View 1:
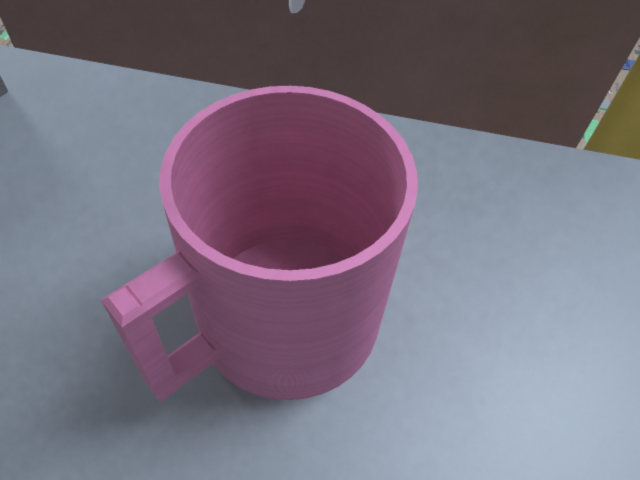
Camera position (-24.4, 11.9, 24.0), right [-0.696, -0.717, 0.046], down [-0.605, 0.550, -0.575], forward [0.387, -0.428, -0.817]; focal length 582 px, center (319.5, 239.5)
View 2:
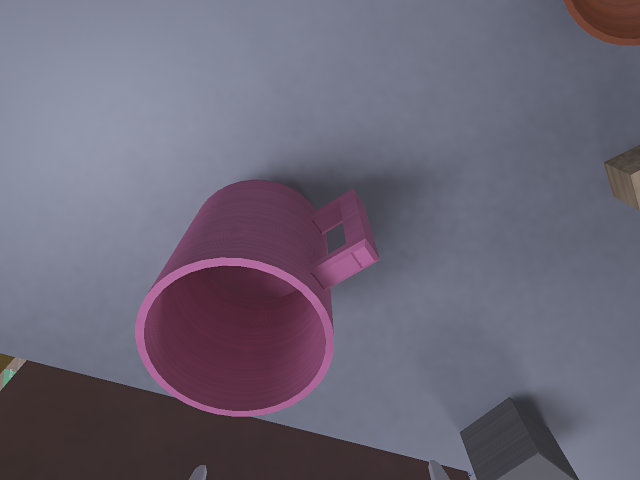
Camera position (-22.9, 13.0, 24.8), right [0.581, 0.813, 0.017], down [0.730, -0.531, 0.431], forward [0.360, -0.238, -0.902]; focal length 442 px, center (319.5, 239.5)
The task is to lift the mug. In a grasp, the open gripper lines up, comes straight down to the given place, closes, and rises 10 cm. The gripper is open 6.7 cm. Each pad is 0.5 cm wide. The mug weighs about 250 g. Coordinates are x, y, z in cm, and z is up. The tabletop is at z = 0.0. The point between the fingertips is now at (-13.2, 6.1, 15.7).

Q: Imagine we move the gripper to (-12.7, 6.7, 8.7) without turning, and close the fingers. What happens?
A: It's held firmly, and lifts cleanly.

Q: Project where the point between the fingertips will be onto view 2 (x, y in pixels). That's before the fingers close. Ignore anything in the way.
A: (331, 327)

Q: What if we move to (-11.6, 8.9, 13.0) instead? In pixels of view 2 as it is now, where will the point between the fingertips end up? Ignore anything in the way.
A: (406, 393)

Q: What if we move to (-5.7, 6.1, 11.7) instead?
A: (415, 478)
